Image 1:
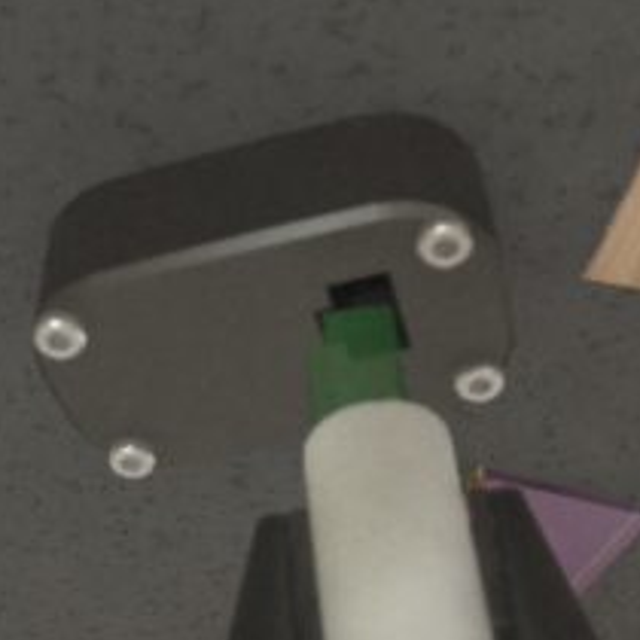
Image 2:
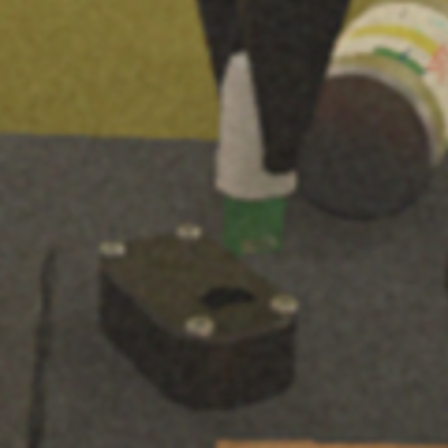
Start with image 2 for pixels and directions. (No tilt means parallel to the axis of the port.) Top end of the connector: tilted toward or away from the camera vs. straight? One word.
toward
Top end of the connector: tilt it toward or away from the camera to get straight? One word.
away
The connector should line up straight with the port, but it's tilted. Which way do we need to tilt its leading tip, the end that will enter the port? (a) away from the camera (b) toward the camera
b
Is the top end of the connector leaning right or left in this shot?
Right.
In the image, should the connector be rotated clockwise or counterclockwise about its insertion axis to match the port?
counterclockwise
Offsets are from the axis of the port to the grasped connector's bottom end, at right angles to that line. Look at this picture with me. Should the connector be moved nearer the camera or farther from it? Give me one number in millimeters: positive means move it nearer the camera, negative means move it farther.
+3.5 mm
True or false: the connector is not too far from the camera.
False
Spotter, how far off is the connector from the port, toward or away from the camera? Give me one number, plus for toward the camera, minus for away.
-3.5 mm
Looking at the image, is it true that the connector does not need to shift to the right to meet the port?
Yes
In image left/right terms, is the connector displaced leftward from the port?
No
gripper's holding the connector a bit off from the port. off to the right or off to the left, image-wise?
to the right
